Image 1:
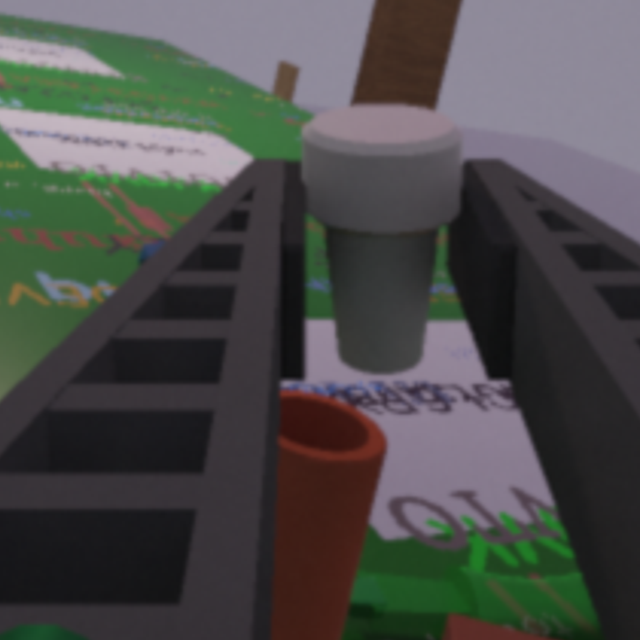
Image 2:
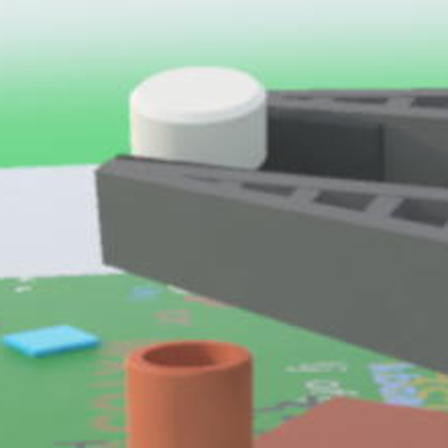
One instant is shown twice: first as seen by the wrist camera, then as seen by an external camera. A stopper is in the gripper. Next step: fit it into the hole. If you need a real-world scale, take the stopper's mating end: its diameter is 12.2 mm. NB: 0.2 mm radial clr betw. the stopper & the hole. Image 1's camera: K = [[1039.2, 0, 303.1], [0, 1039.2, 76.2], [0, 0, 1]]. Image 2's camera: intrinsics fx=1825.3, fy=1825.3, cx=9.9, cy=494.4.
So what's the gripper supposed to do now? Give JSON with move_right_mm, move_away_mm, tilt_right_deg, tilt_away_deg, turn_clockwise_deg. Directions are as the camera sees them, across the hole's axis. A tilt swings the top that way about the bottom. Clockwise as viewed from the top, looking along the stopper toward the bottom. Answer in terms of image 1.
{"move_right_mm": -5.2, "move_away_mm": -1.5, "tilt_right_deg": 12, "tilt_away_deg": 9, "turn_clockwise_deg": 0}
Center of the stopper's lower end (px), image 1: (380, 353)
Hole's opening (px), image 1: (314, 422)
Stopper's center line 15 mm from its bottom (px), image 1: (381, 227)
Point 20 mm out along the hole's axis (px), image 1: (355, 253)
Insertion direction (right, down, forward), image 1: [-0.22, 0.97, 0.11]
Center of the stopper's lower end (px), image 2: (201, 278)
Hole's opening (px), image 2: (188, 355)
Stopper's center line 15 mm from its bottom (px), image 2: (199, 175)
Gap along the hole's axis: 9.2 mm
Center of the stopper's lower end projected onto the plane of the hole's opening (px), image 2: (202, 345)
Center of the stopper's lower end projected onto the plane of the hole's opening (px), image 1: (361, 430)
